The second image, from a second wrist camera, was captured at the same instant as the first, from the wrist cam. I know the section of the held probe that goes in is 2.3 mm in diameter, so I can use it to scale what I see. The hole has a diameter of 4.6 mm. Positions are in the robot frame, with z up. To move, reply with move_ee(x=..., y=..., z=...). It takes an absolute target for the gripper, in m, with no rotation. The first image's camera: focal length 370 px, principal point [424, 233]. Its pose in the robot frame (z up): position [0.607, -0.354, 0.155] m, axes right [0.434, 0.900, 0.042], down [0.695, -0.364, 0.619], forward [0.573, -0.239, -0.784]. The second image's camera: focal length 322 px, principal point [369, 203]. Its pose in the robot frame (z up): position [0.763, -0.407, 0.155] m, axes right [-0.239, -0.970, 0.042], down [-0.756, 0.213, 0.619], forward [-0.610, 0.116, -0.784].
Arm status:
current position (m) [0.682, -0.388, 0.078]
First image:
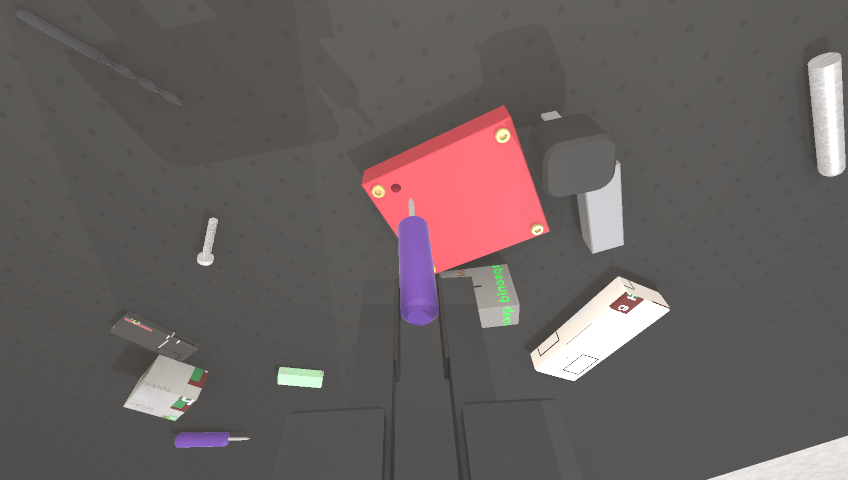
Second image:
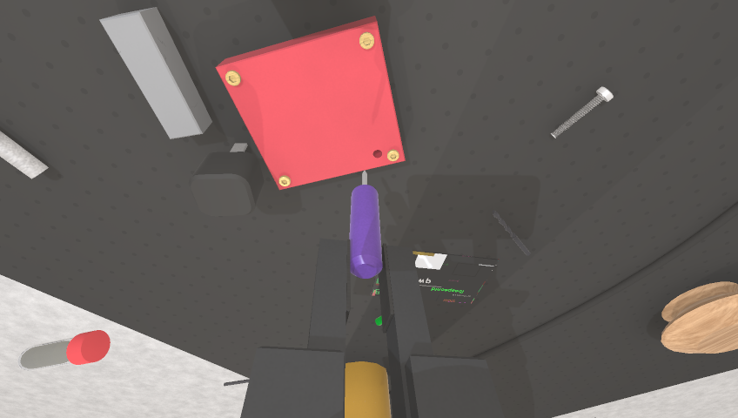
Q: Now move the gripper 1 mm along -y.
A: move_ee(x=0.682, y=-0.389, z=0.078)
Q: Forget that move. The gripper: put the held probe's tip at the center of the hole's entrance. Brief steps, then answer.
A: Now at [0.682, -0.388, 0.078]
Move by [0.000, -0.007, -0.013]
x: 0.682 + 0.000 = 0.682
y: -0.388 - 0.007 = -0.395
z: 0.078 - 0.013 = 0.065
Final answer: move_ee(x=0.682, y=-0.395, z=0.065)
